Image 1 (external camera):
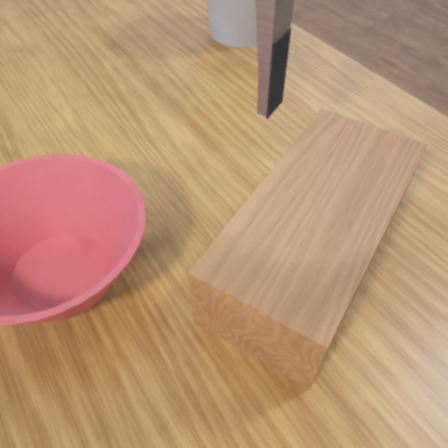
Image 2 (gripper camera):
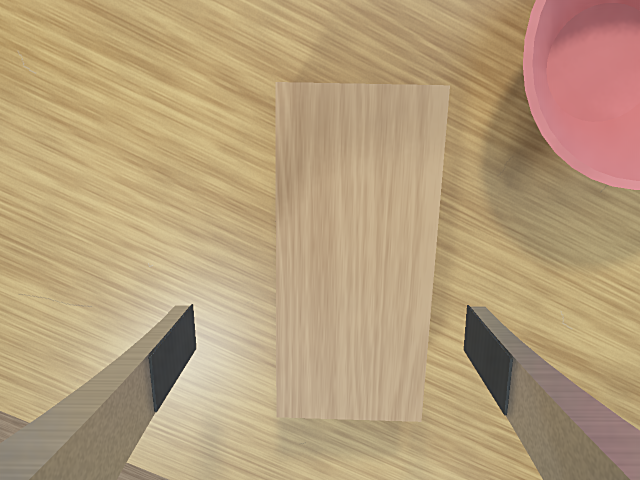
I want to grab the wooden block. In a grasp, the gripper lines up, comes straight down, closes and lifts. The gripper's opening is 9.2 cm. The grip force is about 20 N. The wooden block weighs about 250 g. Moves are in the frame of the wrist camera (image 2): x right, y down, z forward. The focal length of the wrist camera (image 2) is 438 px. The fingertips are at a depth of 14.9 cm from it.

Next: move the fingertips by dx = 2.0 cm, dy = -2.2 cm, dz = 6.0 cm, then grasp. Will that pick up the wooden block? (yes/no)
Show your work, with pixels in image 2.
Open fingertips: (272, 256) and (464, 256)
Their height above the table: 1.4 cm
Way in: clear.
The fingers overlap it by 3.2 cm from their tips.
Width at the pads: 6.4 cm
Once gripped, the pads press on it head-on.
Weight: about 250 g
Center of mass: (352, 252), 0.5 cm horizontally from the middle of where it's gripped
The pads can hold that.
Answer: yes
